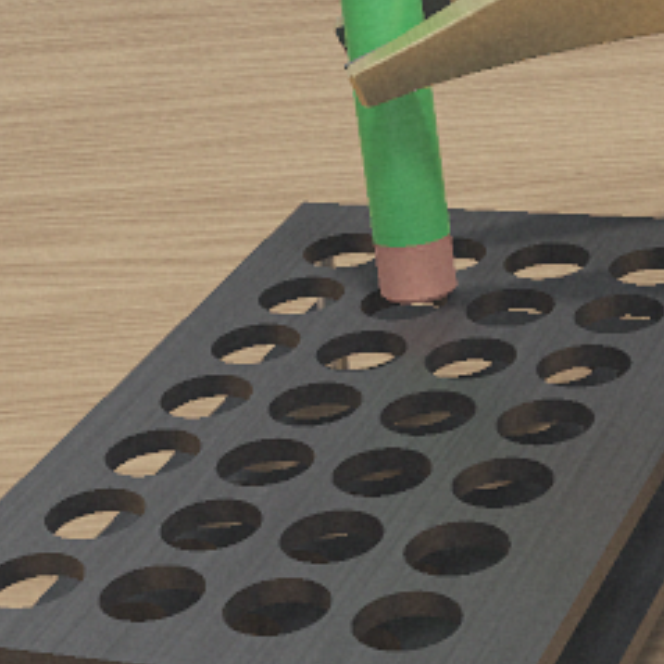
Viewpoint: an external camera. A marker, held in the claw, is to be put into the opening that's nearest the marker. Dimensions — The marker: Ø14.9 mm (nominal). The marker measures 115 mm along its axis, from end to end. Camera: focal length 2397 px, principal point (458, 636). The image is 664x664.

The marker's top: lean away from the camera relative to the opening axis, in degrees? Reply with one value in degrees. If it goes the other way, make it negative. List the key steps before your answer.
If it were straight, the marker would be seen about 66° from end-on
It's seen about 74° from end-on
Its top leans 74 - 66 = 8° away from the camera, so its leading end points toward the camera
Answer: 8
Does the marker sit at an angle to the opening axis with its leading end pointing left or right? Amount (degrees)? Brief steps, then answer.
Leading end at (419, 293)
50 mm back along its center line: (385, 33)
If it were straight, that would be at (388, 42)
The difference has a component of 1.8 px left
At about 5.44 px/mm, that's 1.8 / 5.44 = 0.3 mm
Its top leans asin(0.3 / 50) = 0° that way
Answer: 0°
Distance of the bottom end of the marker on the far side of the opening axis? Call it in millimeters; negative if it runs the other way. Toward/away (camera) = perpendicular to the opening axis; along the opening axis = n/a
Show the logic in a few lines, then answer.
Leading end at (419, 293), opening at (404, 301)
Gap along the axis ≈ 1.0 mm
Pushed straight in, it lands at (419, 297)
Its miss has a component of 1.2 px away from the camera
Scale that way ≈ 2.12 px/mm
Offset = 1.2 / 2.12 = 0.6 mm
Answer: 0.6
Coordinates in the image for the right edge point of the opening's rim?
(448, 295)
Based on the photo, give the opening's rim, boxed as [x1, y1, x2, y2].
[360, 282, 448, 320]
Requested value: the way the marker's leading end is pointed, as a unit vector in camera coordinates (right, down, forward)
[0.12, 0.90, 0.42]
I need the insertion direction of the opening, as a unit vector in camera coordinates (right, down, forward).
[0.11, 0.84, 0.53]
